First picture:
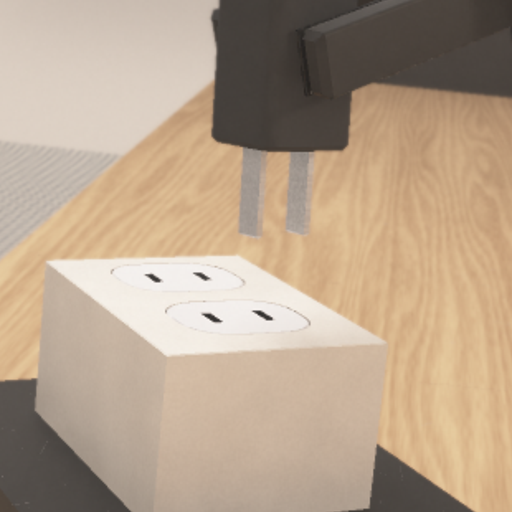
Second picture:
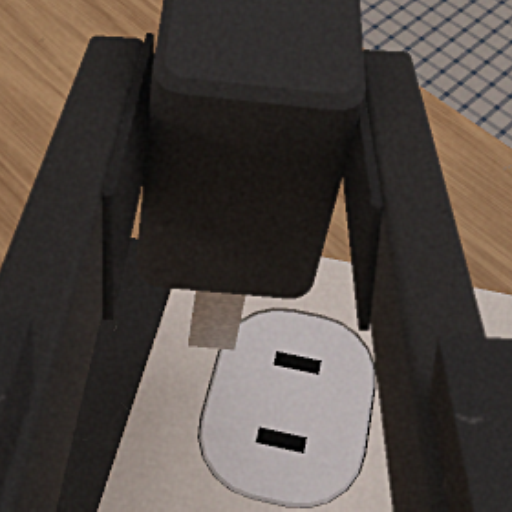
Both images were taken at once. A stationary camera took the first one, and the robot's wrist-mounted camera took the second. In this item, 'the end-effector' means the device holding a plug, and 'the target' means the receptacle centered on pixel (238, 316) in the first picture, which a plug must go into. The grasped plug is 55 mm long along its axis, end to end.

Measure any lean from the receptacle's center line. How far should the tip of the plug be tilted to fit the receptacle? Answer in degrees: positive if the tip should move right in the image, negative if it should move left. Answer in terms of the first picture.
-2°
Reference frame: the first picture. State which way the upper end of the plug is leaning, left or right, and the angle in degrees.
Left, 2 degrees
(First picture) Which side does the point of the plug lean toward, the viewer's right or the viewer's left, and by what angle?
The viewer's right, 2°
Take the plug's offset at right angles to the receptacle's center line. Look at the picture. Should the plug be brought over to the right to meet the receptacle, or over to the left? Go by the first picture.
left
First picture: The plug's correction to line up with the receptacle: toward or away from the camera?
Away
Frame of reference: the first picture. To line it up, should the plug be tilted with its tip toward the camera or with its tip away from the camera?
Tilt it 4° with its tip away from the camera.
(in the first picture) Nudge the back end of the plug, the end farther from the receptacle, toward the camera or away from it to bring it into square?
Toward the camera
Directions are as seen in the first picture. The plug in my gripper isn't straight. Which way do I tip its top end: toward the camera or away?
Toward the camera.
